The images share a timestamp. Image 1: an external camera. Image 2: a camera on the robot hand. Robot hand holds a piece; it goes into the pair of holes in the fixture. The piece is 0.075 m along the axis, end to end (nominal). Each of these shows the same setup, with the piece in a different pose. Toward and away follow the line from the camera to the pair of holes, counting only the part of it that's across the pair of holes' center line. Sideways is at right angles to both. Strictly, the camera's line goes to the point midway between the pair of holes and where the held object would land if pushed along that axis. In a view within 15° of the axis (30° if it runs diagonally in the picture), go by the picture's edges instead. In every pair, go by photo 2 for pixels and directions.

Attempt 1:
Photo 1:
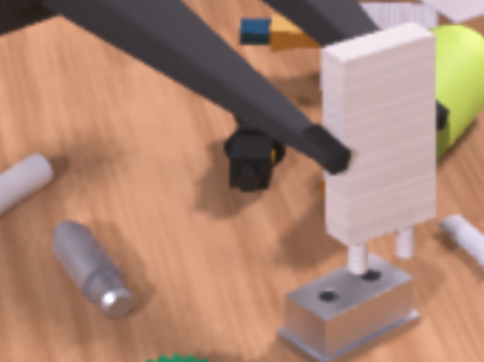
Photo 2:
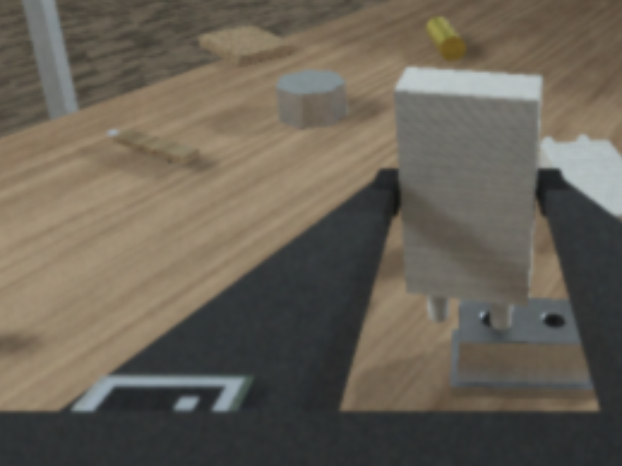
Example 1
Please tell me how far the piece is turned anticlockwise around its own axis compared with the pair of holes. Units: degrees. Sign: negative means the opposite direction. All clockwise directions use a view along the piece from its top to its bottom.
-9
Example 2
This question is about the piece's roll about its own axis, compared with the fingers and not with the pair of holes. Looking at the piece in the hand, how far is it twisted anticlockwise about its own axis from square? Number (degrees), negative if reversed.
-9
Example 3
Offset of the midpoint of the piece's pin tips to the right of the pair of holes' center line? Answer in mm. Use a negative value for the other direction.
-15.1
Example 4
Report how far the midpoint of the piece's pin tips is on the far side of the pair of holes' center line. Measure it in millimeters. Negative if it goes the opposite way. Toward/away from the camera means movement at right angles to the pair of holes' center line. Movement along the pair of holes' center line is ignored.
-2.8

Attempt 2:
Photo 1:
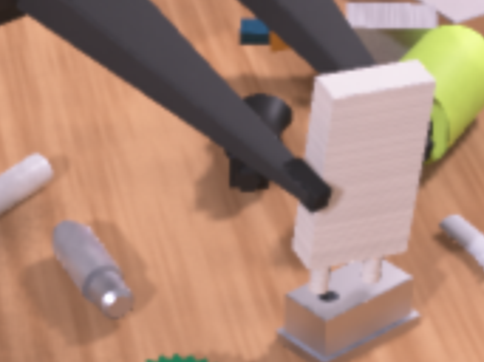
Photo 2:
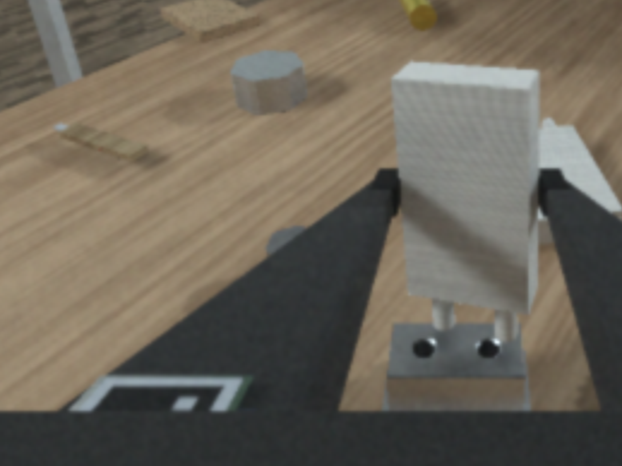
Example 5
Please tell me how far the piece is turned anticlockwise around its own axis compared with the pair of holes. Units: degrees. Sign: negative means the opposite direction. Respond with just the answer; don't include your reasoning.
-16
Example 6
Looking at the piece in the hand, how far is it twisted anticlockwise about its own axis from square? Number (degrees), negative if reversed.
-16
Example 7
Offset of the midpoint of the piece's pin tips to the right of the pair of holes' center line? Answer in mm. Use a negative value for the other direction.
5.0
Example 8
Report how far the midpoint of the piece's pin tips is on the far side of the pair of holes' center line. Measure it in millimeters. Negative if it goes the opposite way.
2.7

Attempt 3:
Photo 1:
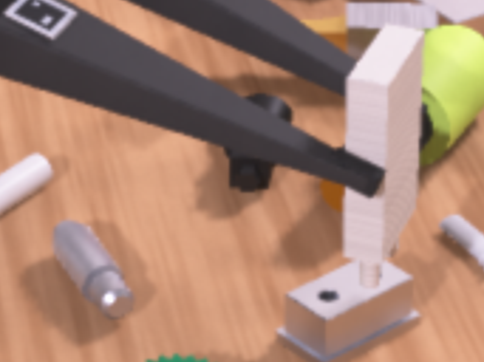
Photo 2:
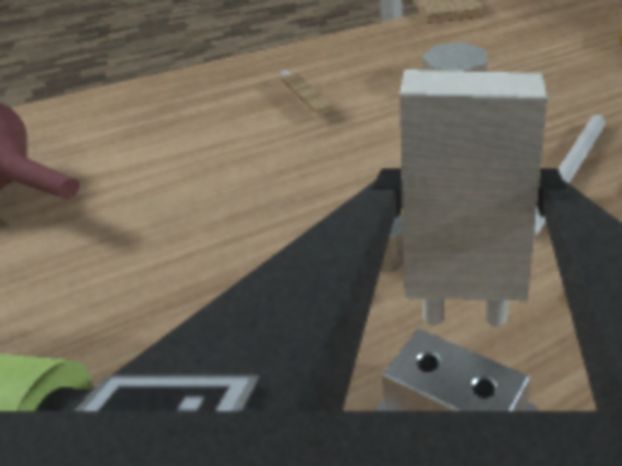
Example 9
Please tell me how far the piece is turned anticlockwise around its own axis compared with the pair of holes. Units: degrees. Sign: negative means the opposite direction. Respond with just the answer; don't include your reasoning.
28
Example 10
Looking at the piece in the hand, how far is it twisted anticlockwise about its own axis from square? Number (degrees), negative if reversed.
0
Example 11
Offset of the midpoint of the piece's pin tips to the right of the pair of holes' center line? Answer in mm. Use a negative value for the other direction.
2.8
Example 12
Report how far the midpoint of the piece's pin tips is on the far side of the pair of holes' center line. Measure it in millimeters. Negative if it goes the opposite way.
10.0

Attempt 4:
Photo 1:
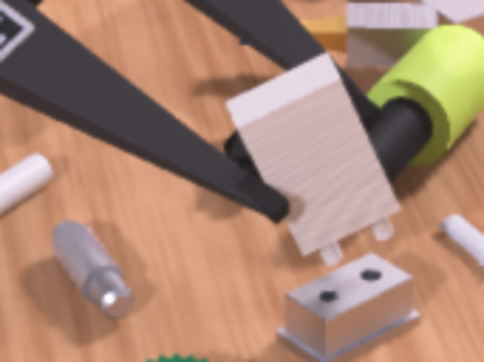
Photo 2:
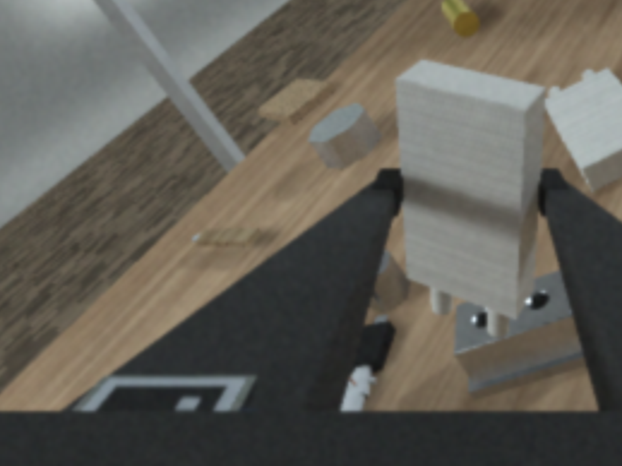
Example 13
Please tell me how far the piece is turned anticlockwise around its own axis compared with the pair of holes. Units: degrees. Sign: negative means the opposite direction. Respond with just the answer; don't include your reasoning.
-26
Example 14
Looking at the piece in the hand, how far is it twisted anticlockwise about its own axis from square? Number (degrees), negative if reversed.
-27
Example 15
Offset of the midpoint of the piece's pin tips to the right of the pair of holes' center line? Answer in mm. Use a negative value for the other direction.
-11.3
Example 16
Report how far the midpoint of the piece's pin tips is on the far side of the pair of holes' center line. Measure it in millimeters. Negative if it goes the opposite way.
-1.9
